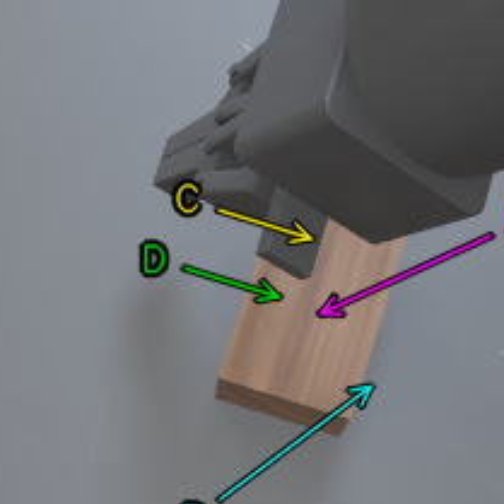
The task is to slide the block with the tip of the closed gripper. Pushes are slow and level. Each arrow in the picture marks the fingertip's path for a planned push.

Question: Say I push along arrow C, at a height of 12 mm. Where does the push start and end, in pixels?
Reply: From [218, 209] to [310, 238]

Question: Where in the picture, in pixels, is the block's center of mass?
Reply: [309, 316]

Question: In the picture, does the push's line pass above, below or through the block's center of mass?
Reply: Above it

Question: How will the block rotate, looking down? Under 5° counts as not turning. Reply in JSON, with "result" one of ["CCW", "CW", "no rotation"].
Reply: {"result": "CW"}
